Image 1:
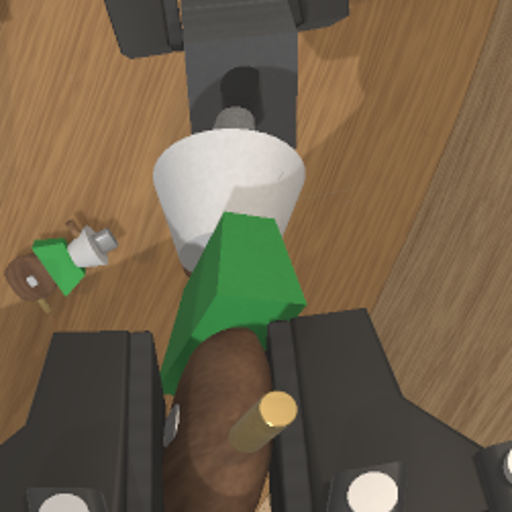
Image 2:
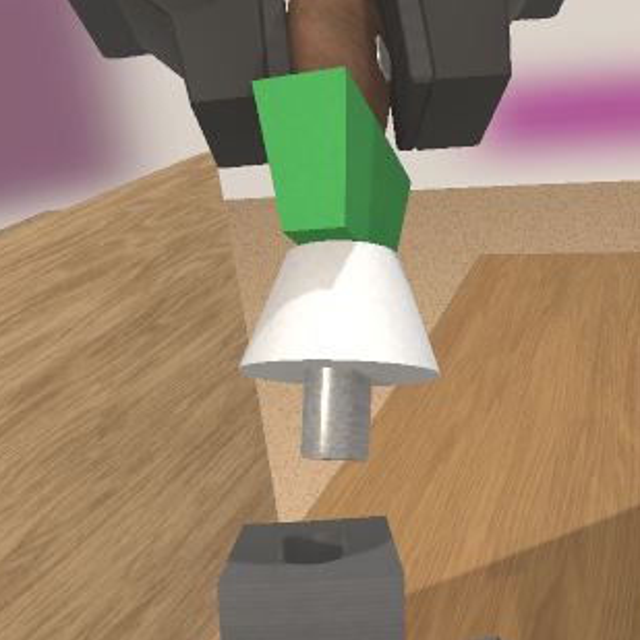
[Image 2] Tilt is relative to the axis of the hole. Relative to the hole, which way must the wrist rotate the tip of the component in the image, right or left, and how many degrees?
Right, 6.1 degrees

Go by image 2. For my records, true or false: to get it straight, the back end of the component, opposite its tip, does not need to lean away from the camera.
True

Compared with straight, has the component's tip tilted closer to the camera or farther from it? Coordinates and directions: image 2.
Closer to the camera.

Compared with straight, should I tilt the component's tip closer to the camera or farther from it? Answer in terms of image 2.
Farther from the camera.

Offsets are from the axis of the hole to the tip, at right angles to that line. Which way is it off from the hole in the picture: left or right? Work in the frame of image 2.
Right

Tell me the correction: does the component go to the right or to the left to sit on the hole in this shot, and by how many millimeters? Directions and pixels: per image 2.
To the left, 2.9 millimeters

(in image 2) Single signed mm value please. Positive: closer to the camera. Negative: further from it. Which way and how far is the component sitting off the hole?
1.8
